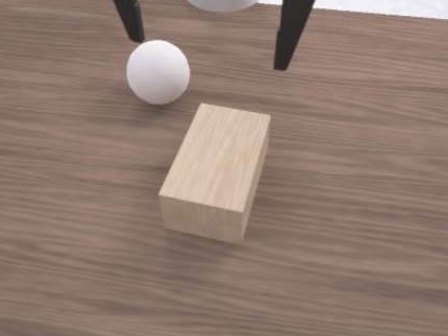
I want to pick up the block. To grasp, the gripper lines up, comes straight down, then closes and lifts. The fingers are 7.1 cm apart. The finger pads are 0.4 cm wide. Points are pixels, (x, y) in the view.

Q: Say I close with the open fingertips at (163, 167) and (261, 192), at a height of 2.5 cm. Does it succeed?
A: Yes.
